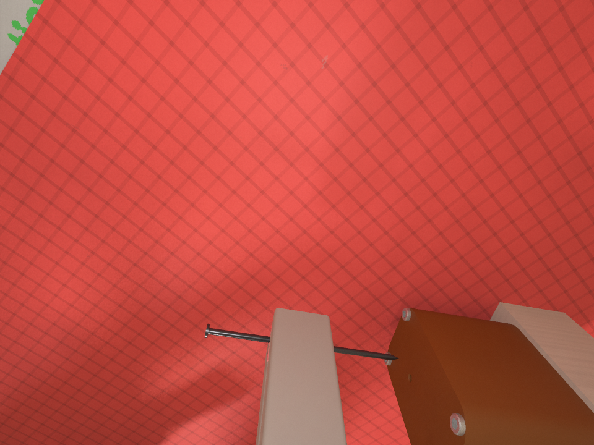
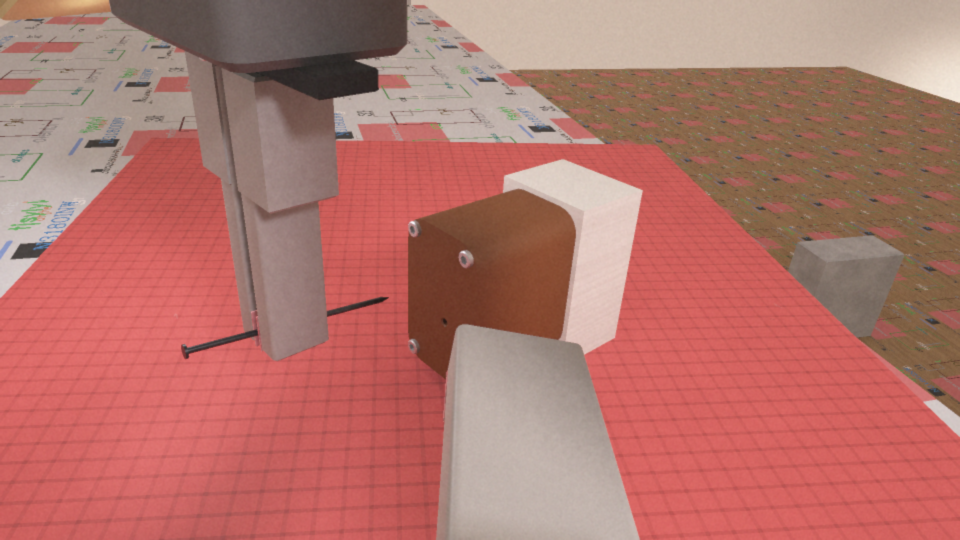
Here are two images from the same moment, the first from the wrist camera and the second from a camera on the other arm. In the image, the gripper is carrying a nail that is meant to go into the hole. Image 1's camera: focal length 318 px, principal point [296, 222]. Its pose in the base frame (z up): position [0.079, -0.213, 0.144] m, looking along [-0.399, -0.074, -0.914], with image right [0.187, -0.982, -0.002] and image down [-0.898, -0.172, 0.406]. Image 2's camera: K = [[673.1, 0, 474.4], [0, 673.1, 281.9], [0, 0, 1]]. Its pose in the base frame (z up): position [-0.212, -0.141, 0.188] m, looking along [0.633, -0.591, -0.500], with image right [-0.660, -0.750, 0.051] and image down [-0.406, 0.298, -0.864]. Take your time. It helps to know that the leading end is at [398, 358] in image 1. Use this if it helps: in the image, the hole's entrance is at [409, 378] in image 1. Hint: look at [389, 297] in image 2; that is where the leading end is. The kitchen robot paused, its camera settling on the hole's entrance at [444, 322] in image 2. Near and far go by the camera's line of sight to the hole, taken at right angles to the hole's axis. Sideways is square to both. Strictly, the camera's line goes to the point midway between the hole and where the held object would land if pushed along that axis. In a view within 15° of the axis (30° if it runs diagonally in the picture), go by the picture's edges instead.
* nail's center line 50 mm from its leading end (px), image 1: [283, 341]
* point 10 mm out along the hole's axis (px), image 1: [389, 375]
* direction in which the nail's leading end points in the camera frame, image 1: [0.97, 0.20, 0.16]
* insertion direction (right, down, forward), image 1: [0.98, 0.17, 0.07]
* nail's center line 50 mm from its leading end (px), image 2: [270, 328]
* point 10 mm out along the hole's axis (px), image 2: [424, 330]
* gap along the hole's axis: 14 mm
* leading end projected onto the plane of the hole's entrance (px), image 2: [416, 287]
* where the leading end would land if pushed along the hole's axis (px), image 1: [430, 363]

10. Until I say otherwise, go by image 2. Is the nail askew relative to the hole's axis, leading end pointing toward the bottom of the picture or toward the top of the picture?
down

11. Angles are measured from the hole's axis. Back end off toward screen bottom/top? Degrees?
Toward screen top, 5°

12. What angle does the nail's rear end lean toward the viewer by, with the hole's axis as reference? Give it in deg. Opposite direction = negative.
0

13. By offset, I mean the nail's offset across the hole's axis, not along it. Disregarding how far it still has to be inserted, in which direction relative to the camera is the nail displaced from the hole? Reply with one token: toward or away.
away
